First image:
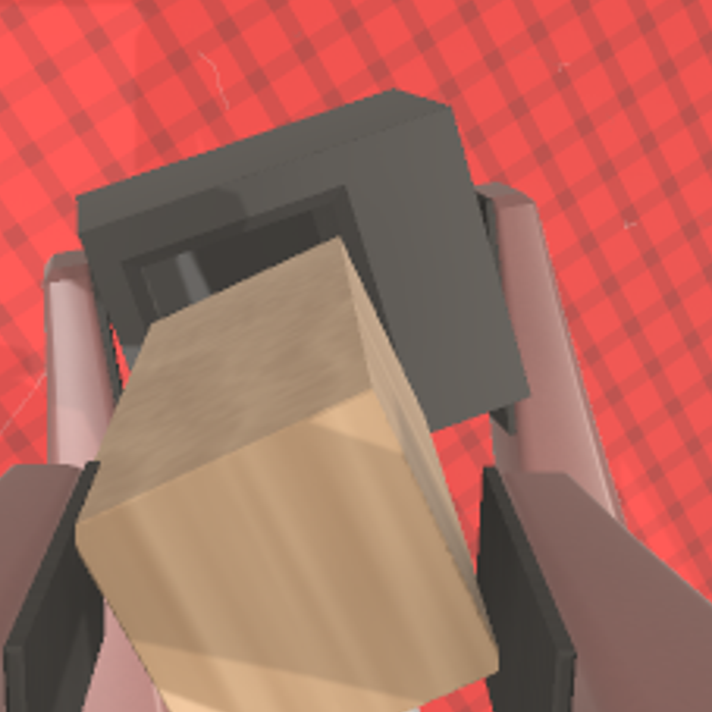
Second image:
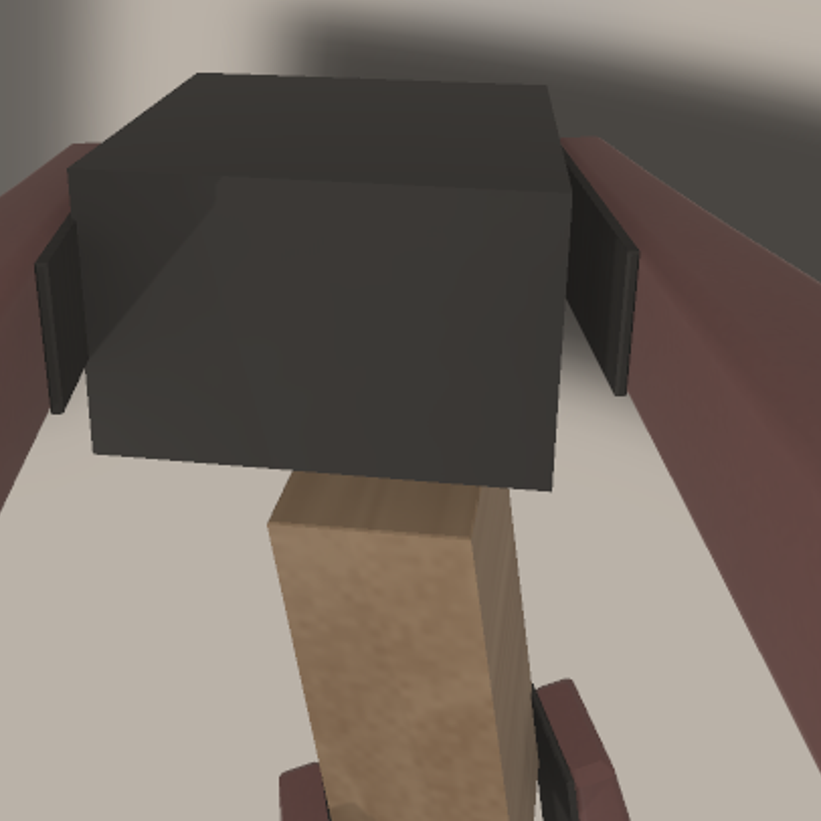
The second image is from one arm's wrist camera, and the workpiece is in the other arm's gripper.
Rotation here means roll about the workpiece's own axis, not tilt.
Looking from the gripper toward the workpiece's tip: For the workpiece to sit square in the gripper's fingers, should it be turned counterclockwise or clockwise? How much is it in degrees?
27° clockwise
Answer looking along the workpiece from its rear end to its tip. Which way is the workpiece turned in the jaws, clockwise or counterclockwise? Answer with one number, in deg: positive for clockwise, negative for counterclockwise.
-27
